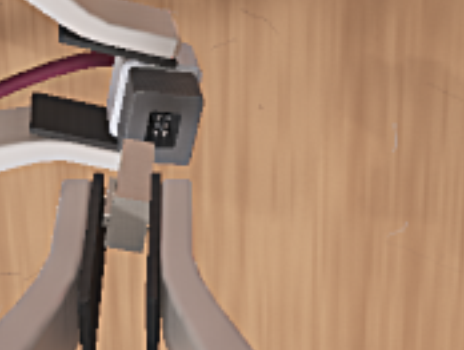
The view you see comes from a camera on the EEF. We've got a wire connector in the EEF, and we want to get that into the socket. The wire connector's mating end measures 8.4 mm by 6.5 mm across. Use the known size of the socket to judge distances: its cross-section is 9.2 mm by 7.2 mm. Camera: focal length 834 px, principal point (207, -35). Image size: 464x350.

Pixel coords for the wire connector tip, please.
(136, 158)
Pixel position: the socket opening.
(162, 130)
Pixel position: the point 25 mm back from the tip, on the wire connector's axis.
(128, 222)
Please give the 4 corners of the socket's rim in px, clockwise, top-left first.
(150, 110), (182, 113), (174, 149), (142, 146)
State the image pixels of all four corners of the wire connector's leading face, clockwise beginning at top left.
(124, 137), (155, 143), (147, 180), (117, 174)
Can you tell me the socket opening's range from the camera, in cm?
18.9 cm
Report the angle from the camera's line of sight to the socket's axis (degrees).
34 degrees
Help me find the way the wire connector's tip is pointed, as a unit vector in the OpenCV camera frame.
[-0.03, -0.22, 0.97]
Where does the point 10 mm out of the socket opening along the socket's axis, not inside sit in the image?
(168, 156)
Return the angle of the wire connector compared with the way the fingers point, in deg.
17 degrees
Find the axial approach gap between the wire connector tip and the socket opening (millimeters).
12.4 mm
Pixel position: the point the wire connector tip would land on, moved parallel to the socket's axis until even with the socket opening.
(130, 126)
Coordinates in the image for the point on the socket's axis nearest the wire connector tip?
(170, 163)
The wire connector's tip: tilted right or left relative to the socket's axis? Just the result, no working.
right
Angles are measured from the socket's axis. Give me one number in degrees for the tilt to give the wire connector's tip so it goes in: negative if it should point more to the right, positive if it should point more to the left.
+7°
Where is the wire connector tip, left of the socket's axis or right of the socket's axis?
left
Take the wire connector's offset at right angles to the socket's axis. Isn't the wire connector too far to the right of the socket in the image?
No
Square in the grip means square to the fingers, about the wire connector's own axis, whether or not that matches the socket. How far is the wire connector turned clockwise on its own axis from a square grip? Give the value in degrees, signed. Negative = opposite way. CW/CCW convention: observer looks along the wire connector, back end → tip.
11
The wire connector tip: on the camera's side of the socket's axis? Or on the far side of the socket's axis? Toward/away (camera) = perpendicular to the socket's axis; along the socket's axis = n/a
camera's side
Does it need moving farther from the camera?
Yes.
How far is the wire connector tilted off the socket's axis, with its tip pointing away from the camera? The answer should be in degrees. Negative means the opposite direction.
10
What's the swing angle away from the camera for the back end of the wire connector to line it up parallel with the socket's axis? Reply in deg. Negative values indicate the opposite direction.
10
